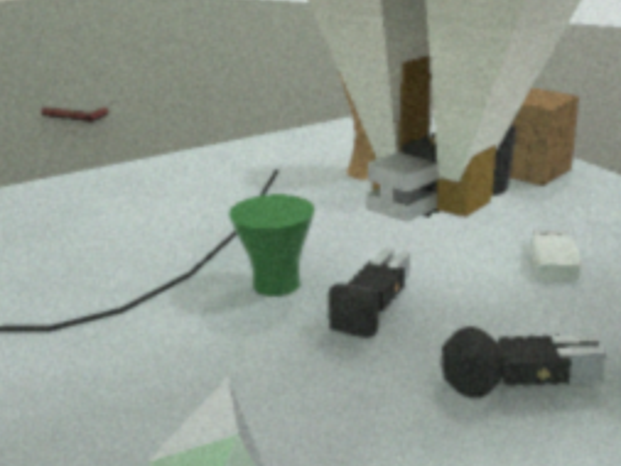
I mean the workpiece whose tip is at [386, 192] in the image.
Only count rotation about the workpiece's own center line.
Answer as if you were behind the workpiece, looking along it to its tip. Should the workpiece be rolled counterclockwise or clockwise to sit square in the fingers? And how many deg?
2 degrees clockwise
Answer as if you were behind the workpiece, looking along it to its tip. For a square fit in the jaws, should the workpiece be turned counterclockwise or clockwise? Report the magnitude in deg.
2 degrees clockwise
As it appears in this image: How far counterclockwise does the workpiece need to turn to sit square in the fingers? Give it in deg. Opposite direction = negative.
2
